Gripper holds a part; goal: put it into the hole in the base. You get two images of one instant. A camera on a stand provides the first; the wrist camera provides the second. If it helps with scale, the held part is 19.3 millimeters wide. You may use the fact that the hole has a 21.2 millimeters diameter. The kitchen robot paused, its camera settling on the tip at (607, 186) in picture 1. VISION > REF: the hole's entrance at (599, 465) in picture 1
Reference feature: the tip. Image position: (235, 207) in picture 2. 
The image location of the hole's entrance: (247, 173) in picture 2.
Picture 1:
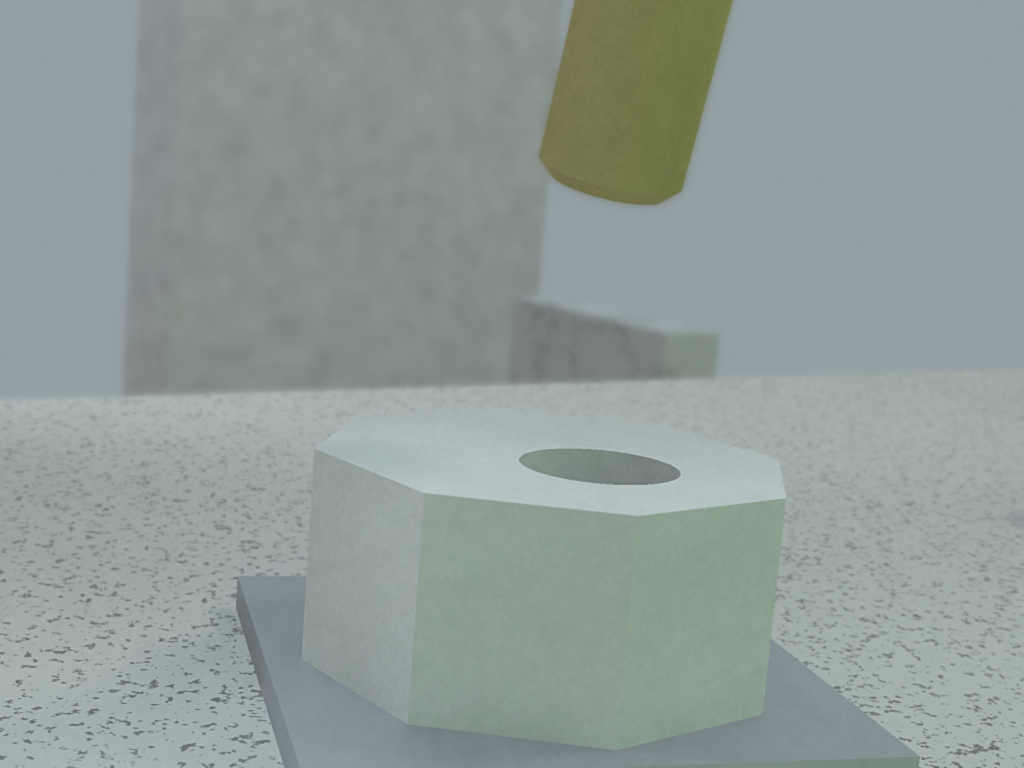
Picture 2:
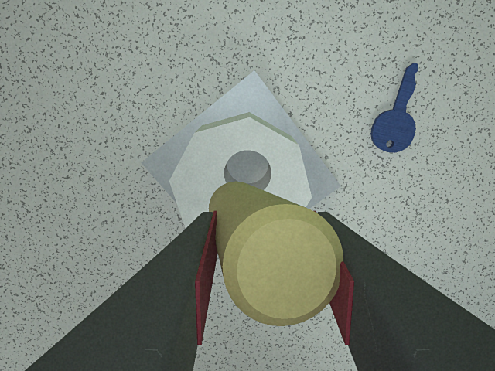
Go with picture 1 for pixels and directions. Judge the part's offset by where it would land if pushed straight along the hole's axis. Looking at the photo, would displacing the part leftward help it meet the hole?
No
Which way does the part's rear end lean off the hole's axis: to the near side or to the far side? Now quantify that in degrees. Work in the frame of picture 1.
Near side, 11.1°
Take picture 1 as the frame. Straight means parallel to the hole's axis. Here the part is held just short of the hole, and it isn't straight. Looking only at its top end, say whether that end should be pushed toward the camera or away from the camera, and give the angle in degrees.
Away from the camera, 11.1°
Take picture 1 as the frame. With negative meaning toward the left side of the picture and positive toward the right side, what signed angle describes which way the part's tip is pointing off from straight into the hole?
-8.9°
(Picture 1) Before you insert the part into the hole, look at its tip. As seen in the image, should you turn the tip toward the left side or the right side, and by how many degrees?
The right side, 8.9 degrees
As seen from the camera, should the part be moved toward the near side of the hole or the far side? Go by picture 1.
near
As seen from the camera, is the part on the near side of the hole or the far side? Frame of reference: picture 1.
far
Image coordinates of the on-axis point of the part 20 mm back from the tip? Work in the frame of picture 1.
(644, 35)
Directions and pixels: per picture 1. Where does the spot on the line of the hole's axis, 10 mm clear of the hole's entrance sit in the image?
(606, 390)
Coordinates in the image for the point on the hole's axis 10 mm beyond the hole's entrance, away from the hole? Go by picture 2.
(247, 179)
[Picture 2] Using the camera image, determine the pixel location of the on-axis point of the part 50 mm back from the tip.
(256, 233)
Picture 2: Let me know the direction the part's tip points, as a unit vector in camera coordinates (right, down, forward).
[-0.13, -0.06, 0.99]
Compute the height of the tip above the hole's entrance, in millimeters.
36.0 mm
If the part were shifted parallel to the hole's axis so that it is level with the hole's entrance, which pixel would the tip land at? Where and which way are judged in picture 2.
(237, 182)
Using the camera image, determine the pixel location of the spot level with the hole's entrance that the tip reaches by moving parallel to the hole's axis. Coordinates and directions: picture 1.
(583, 455)
